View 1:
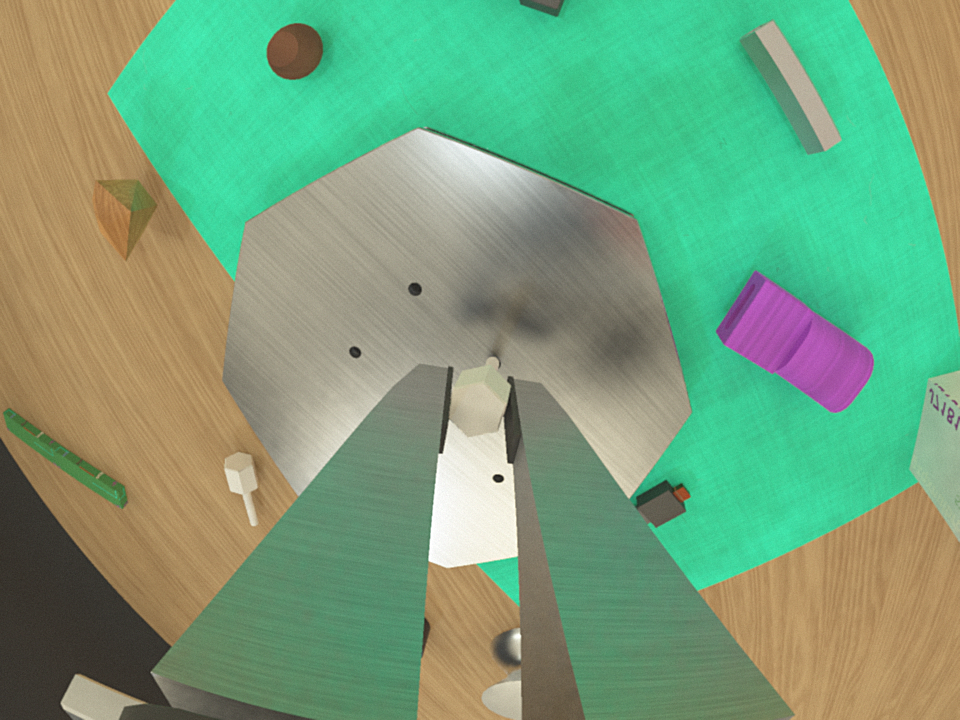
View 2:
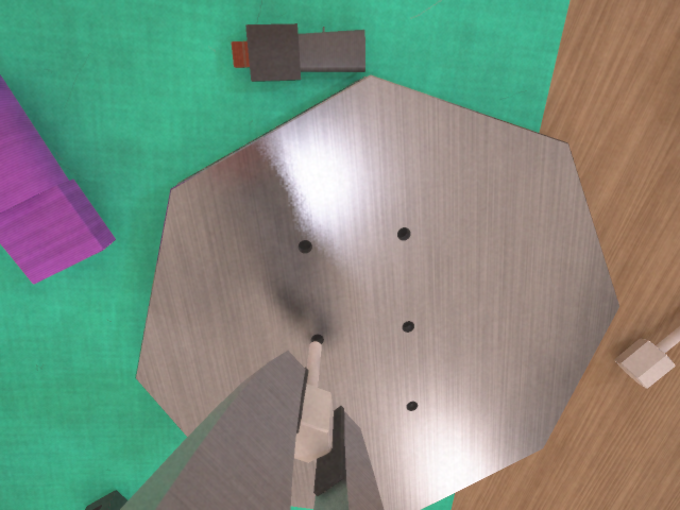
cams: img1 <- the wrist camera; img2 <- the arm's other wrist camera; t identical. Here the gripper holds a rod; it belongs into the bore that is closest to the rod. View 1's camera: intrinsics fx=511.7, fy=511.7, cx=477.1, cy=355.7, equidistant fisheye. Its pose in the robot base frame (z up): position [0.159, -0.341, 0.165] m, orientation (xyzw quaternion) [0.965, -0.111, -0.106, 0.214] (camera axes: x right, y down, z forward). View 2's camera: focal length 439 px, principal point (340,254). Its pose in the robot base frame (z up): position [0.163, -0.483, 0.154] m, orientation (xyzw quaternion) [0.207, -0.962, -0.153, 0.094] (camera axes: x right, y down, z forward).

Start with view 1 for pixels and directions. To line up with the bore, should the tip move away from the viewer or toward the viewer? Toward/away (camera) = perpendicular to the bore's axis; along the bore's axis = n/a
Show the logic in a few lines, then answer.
View 1: tip at (492,363), bore at (493,363)
View 2: tip at (315,346), bore at (317,340)
Let g be the gap along the axis, d the offset away from view 1's camera, and s the offset to the right in view 1
s ≈ -0.4 mm
In view 1 it looks -0.1 mm out along the axis: 0.47 g + 0.88 d = -0.1
In view 2 it looks 2.2 mm out along the axis: 0.51 g - 0.43 d - 0.74 s = 2.2
Solving: g = 2.5 mm, d = -1.5 mm
So: Away

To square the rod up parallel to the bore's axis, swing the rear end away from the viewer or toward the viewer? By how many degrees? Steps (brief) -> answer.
Tip at (492,363)
30 mm back along its center line: (481,394)
If it were straight, that would be at (478,411)
The difference has a component of 16.4 px toward the viewer
At about 3.03 px/mm, that's 16.4 / 3.03 = 5.4 mm
Its rear end leans asin(5.4 / 30) = 10° that way, so its tip points away from the viewer
So: 10° away
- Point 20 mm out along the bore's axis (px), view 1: (485,393)
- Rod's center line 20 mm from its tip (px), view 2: (311,385)
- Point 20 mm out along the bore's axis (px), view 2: (321,371)
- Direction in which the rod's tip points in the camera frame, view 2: [0.02, -0.45, 0.89]
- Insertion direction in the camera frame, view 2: [-0.12, -0.33, 0.94]
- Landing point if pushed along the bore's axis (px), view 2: (315,342)
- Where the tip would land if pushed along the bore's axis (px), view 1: (493,359)
